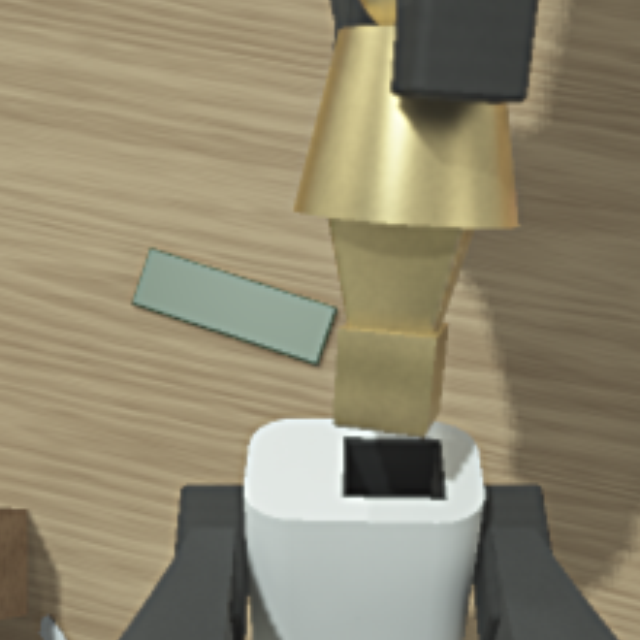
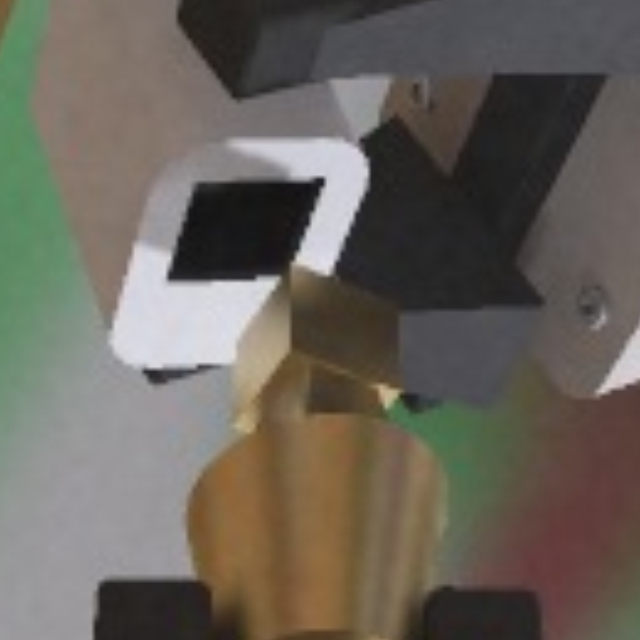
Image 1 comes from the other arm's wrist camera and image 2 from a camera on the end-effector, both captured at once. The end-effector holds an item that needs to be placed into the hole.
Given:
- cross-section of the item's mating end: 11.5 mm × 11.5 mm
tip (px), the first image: x=387, y=421
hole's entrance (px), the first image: x=393, y=467
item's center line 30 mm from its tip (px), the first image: x=408, y=167
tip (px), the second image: x=315, y=320
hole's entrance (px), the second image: x=244, y=232
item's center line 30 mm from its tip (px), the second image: x=315, y=561
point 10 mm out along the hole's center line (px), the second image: x=275, y=309
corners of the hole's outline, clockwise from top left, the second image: x=200, y=187, x=318, y=183, x=284, y=273, x=171, y=279
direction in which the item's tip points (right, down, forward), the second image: [0.02, -0.82, 0.57]
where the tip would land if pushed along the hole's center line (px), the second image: x=282, y=240
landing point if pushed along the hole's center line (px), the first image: x=383, y=487
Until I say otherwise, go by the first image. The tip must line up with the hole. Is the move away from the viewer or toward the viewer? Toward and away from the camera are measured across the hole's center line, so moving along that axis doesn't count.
away
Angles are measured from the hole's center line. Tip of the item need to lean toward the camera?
No
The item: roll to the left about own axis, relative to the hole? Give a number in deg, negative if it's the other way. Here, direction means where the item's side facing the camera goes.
13
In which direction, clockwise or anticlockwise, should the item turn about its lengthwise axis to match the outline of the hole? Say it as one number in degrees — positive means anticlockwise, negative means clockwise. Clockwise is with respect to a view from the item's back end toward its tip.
13
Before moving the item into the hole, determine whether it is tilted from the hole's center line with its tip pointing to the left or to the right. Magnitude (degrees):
left, 1 degree
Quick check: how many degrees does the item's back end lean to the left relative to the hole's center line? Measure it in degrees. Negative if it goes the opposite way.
-1
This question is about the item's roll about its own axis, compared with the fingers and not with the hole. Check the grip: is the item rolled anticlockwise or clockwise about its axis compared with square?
clockwise
